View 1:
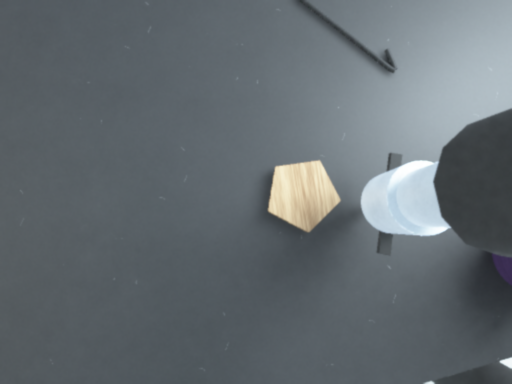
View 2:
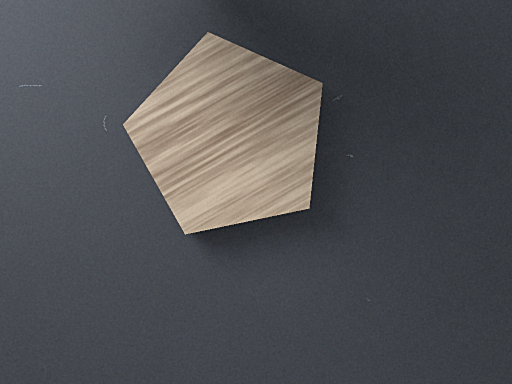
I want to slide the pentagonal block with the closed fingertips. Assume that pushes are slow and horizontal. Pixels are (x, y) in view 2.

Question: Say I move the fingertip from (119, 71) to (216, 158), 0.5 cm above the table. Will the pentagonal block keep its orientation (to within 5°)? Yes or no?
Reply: No
